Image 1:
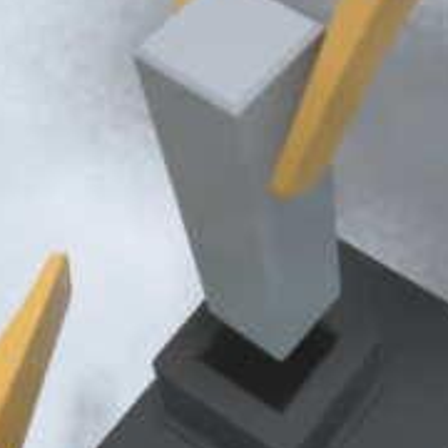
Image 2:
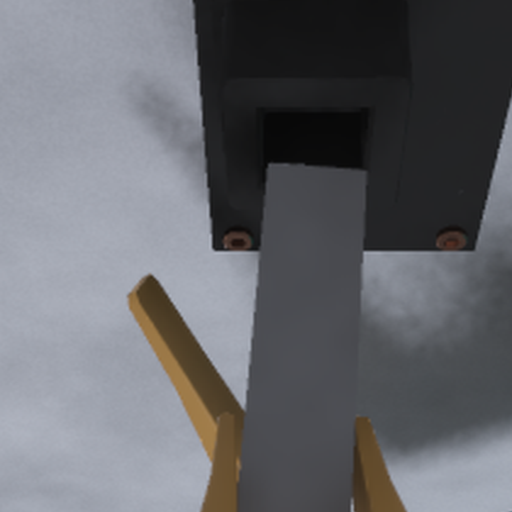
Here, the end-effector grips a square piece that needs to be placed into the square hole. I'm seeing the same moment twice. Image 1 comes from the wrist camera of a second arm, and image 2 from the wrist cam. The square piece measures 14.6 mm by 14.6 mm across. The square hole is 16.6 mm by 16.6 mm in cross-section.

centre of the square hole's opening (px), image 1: (269,346)
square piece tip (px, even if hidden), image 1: (275,304)
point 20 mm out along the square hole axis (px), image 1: (266,287)
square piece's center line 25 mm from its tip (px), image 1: (259,216)
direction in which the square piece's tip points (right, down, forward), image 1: [0.08, 0.46, 0.89]
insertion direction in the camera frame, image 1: [0.01, 0.46, 0.89]
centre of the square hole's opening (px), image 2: (313,150)
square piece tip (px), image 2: (313,195)
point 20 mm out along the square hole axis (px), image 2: (313,249)
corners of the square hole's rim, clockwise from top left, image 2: (260,111), (369,110), (362,186), (262,186)
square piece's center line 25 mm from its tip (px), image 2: (303,333)
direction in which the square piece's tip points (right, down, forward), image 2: [0.09, -0.90, 0.42]
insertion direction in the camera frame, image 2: [0.04, -0.89, 0.45]
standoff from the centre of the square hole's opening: 11.2 mm
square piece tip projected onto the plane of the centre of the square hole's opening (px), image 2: (313,140)
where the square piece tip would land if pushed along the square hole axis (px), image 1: (276,336)

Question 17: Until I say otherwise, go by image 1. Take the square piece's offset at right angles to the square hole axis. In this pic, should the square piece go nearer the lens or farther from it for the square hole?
Nearer

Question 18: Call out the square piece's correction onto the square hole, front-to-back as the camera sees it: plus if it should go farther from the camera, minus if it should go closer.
-1.7 mm

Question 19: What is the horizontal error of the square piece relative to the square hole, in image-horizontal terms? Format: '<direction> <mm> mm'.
right 1.2 mm

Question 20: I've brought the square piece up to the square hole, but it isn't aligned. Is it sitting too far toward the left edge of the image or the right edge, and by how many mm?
The right edge, 1.2 mm

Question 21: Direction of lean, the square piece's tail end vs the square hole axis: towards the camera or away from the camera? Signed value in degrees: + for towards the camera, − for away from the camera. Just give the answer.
0

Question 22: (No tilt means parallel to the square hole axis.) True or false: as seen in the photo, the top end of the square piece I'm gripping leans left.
True

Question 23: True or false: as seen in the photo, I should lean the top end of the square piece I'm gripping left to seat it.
False

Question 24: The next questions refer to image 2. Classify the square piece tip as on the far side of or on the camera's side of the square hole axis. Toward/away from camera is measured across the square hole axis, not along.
camera's side

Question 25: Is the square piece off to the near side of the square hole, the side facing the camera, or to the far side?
near

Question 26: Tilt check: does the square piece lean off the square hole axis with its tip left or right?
right

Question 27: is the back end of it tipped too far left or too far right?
left
